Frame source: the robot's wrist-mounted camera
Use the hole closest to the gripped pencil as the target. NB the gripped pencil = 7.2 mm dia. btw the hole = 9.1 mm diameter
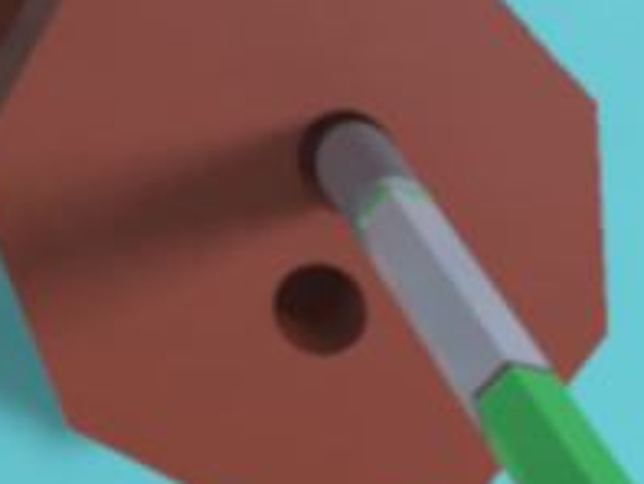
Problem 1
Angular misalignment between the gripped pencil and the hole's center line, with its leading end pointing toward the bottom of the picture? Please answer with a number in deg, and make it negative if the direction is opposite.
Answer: 0
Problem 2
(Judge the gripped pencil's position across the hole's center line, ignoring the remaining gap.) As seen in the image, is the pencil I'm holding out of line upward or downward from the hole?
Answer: upward
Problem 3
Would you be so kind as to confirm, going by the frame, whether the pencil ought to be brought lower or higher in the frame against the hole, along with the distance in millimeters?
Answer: Lower, 0.8 mm
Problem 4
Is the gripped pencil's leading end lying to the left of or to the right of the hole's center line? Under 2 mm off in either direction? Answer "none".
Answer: none
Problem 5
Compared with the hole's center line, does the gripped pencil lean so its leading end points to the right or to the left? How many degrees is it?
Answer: 0°
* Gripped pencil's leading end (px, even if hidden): (355, 161)
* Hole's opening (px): (348, 164)
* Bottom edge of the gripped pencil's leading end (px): (363, 191)
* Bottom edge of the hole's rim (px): (363, 215)
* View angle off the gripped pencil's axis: 25°
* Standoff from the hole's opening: 1.6 mm
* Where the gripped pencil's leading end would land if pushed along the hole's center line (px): (350, 154)
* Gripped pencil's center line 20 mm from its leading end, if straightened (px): (423, 266)
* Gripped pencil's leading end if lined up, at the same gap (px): (353, 172)
